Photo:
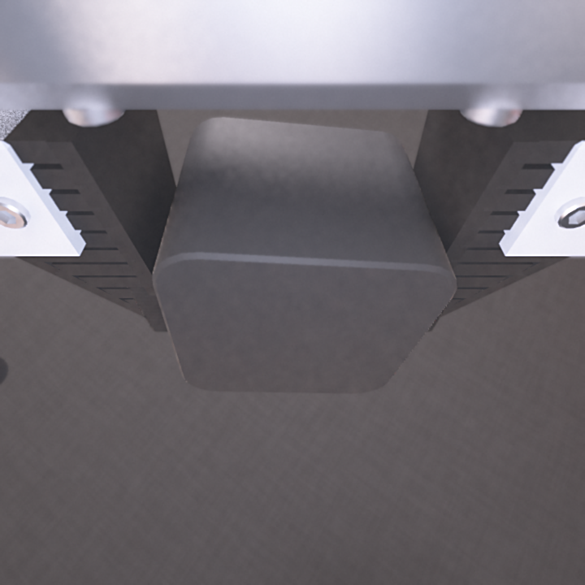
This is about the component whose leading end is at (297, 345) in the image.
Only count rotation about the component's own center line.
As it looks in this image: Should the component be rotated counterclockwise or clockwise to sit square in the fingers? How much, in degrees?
6 degrees counterclockwise
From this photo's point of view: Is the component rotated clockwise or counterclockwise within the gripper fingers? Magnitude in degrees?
6 degrees clockwise
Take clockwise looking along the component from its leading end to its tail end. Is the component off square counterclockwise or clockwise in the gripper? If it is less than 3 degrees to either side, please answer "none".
Clockwise
